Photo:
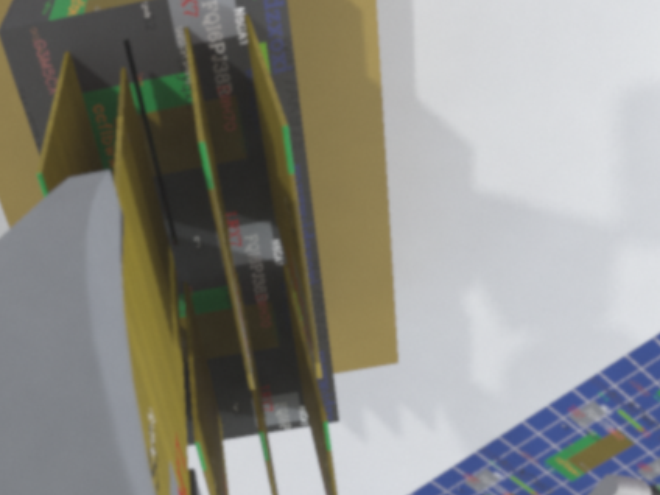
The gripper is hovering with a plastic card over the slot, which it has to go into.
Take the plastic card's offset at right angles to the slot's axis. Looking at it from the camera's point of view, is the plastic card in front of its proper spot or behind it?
behind
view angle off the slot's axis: 28.2°
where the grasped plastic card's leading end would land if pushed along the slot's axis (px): (151, 160)
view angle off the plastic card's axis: 30.4°
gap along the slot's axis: 8.8 mm
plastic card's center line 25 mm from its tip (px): (152, 244)
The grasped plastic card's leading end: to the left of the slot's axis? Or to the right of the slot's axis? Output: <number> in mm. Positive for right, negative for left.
-0.4
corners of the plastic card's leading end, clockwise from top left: (122, 74), (127, 73), (176, 269), (172, 270)
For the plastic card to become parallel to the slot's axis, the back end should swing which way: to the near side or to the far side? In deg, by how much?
0.0°
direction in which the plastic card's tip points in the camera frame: [-0.03, -0.53, 0.85]
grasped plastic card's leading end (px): (151, 179)
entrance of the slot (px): (153, 150)
